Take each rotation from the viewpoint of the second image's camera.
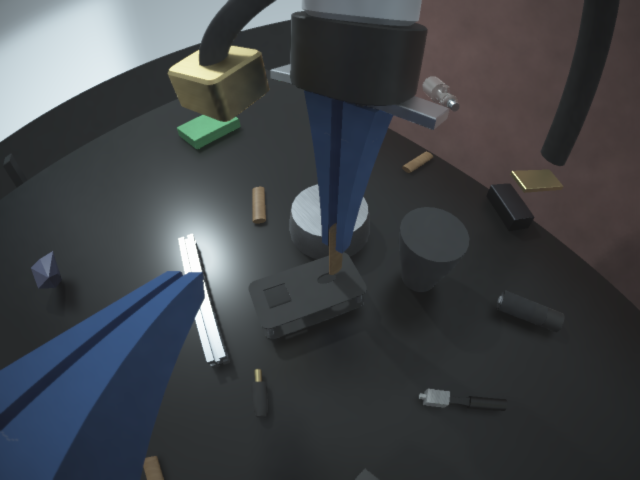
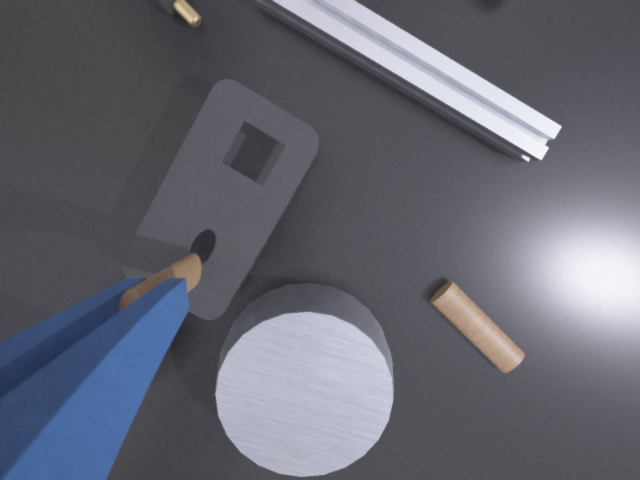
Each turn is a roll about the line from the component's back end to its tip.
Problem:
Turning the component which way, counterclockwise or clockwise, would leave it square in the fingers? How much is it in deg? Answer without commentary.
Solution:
7 deg counterclockwise
